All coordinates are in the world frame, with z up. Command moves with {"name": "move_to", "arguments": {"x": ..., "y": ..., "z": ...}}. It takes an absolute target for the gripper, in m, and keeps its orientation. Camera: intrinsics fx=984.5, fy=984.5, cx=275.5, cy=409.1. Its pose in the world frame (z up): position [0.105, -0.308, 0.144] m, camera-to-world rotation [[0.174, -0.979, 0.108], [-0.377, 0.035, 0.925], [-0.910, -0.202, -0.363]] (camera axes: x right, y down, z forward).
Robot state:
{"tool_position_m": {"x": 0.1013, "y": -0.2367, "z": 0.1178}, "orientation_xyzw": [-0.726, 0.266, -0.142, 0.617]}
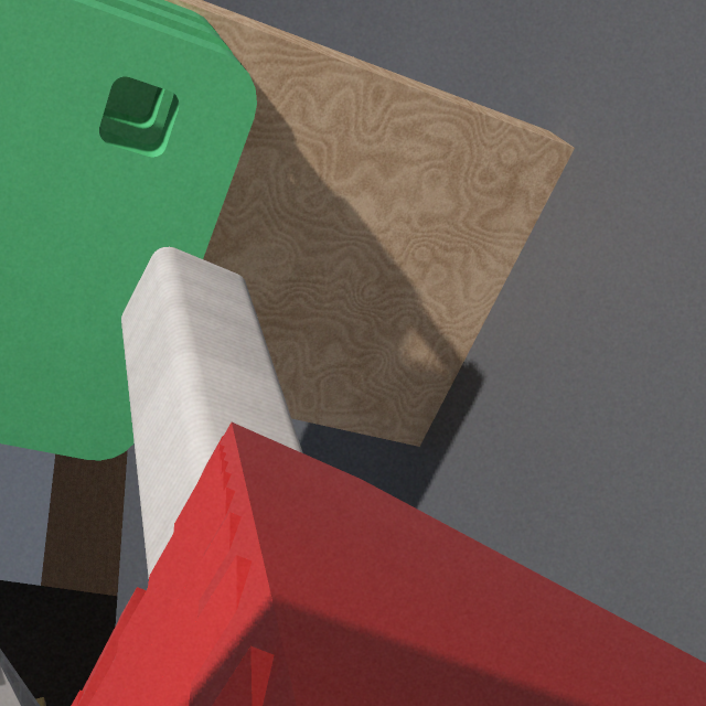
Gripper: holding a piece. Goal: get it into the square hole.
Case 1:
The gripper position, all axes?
{"x": 0.1013, "y": -0.2367, "z": 0.1178}
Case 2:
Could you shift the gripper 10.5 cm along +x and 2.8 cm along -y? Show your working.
Now at {"x": 0.1013, "y": -0.2367, "z": 0.1178}
Move by {"x": 0.1050, "y": -0.0280, "z": 0.0000}
x: 0.1013 + 0.1050 = 0.2063
y: -0.2367 - 0.0280 = -0.2647
z: 0.1178 + 0.0000 = 0.1178
=> {"name": "move_to", "arguments": {"x": 0.2063, "y": -0.2647, "z": 0.1178}}
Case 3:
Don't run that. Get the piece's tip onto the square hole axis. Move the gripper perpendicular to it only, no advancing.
{"name": "move_to", "arguments": {"x": 0.0992, "y": -0.2353, "z": 0.1134}}
